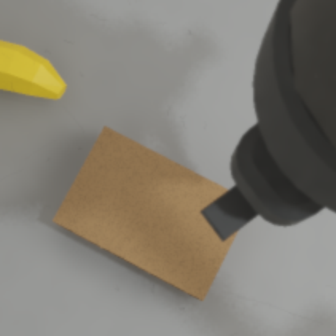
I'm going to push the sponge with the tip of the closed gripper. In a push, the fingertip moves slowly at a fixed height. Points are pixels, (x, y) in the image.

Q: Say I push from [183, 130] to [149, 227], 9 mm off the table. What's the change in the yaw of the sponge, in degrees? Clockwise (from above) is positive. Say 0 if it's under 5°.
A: 0
